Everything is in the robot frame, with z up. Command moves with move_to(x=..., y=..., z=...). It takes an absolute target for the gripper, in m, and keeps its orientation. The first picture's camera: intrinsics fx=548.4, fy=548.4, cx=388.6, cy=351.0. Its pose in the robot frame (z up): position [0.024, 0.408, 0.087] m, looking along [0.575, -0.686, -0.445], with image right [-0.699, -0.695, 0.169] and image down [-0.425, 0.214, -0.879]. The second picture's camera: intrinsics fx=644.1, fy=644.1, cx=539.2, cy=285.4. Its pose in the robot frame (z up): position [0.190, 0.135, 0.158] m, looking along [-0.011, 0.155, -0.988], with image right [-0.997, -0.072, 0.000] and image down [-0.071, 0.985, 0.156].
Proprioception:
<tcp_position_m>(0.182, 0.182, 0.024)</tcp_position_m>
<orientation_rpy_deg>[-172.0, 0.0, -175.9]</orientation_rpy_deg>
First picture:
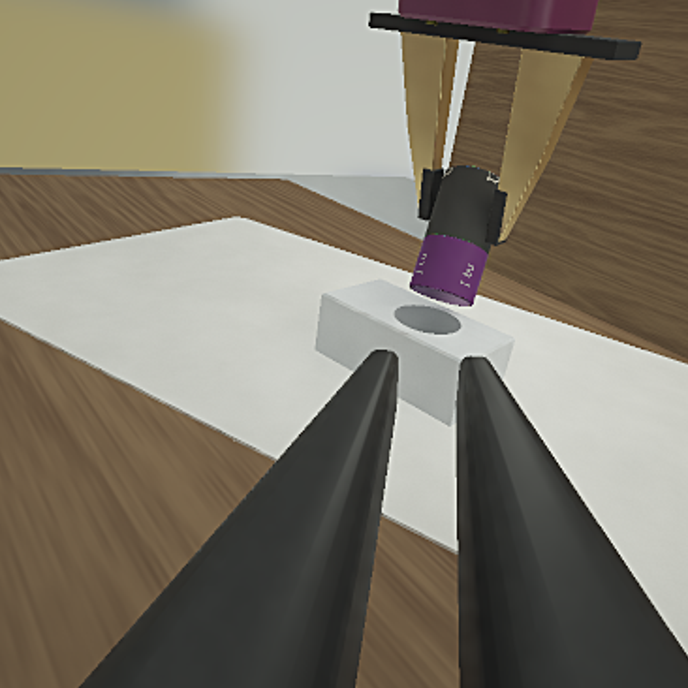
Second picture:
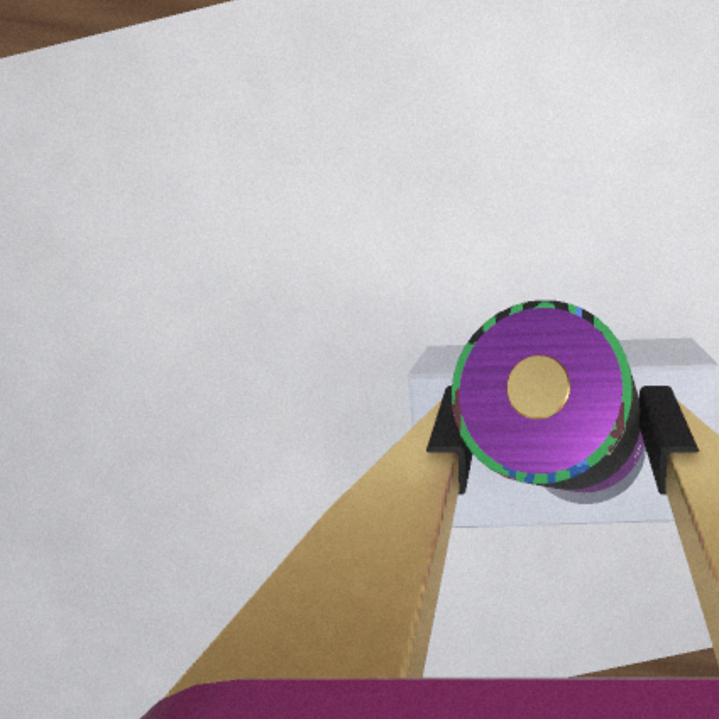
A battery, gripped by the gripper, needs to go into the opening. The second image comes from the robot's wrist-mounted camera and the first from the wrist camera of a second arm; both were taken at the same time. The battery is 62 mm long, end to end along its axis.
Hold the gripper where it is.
move_to(x=0.182, y=0.182, z=0.024)
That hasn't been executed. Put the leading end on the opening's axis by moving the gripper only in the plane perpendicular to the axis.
move_to(x=0.180, y=0.192, z=0.024)
